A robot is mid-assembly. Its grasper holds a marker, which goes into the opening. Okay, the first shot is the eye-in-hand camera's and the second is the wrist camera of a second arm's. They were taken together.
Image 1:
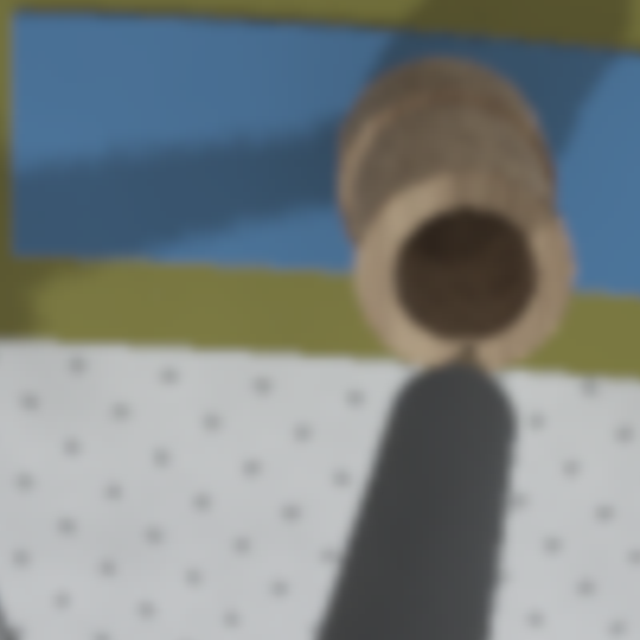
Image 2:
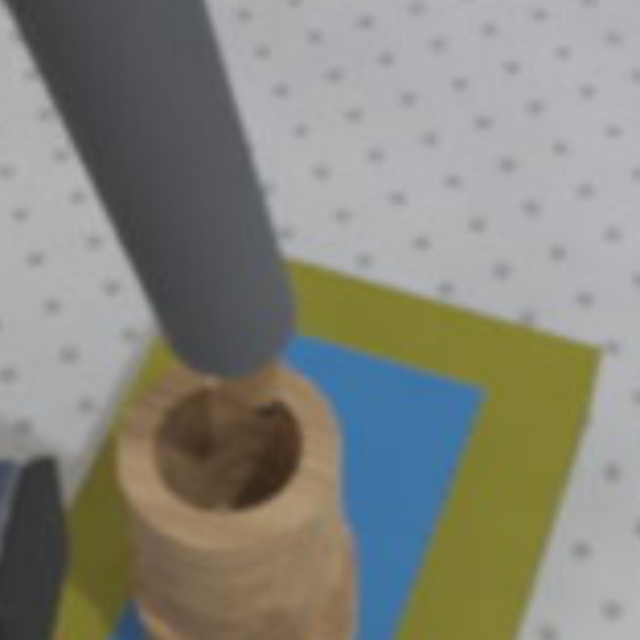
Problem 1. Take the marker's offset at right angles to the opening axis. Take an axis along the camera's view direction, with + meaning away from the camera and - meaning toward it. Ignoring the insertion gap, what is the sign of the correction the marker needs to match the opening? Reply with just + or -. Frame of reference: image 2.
+

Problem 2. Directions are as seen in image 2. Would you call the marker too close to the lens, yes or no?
Yes

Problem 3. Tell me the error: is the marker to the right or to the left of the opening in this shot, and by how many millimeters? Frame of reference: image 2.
To the right, 5.3 millimeters

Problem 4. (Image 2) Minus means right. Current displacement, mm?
-5.3 mm

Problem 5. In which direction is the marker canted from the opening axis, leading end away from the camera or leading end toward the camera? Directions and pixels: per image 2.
Away

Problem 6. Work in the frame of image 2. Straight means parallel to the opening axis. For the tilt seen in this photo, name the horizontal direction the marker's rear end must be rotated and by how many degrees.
Right, 7°

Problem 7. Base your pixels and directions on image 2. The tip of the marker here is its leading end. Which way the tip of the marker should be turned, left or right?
It should be turned to the left.
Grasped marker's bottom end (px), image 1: (469, 350)
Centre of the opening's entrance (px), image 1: (465, 275)
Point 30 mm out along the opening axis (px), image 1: (484, 368)
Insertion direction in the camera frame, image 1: [0.01, -0.58, 0.82]
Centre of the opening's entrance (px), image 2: (227, 446)
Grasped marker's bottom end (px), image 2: (267, 412)
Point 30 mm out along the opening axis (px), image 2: (209, 311)
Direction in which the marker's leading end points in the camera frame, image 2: [0.12, 0.44, 0.89]
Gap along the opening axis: 0.0111 m
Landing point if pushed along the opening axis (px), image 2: (271, 458)
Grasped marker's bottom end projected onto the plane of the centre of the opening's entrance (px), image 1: (463, 317)

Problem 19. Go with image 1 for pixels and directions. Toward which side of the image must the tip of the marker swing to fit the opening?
Left

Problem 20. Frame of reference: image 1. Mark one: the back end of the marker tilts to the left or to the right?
left

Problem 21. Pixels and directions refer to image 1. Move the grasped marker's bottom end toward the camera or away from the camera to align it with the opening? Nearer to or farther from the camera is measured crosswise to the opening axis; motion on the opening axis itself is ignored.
Toward

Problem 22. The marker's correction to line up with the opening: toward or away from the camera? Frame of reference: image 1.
Toward
